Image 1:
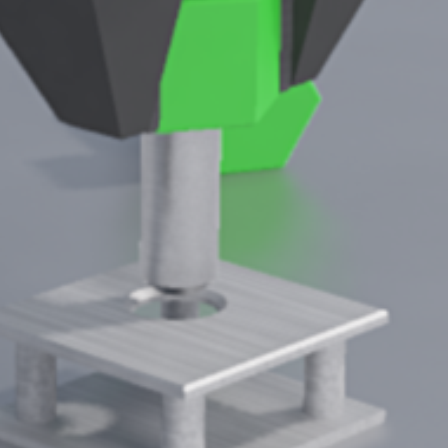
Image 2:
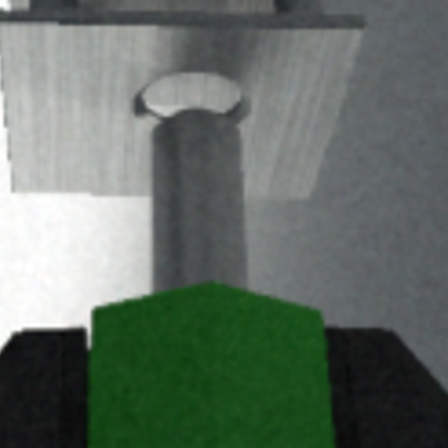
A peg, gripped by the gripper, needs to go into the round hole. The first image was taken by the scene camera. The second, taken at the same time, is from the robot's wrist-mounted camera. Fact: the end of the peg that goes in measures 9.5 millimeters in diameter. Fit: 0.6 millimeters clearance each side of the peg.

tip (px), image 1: (179, 287)
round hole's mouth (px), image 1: (175, 302)
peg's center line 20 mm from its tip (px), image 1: (181, 133)
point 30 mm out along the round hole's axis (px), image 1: (179, 71)
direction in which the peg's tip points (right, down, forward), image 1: [-0.05, 0.97, 0.24]
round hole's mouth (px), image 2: (192, 105)
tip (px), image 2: (195, 122)
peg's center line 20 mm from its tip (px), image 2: (200, 298)
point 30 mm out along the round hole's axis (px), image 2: (200, 376)
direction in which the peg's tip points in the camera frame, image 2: [0.00, -0.85, 0.53]
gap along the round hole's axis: 2.0 mm
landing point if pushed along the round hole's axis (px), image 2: (194, 106)
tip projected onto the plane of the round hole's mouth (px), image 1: (178, 302)
